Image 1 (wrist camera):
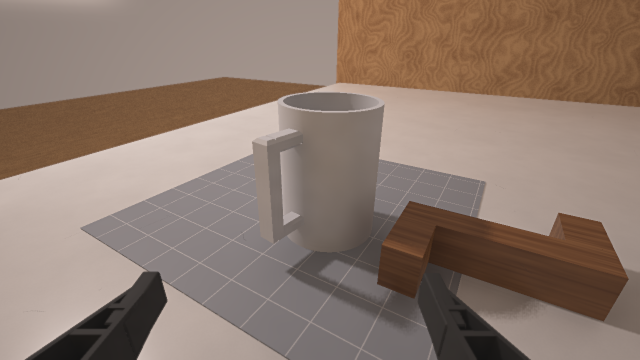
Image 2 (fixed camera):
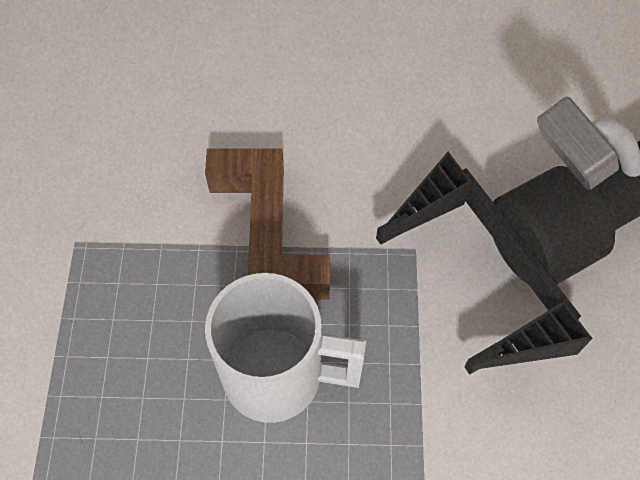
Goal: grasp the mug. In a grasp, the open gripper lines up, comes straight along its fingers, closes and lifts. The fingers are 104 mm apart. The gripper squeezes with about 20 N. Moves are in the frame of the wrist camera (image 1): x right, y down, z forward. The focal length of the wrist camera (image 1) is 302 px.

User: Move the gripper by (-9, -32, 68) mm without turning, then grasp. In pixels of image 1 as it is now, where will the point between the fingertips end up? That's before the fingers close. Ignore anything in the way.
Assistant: (288, 198)

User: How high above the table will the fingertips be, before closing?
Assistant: 42 mm

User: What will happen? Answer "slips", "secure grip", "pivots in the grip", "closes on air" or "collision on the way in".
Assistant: secure grip
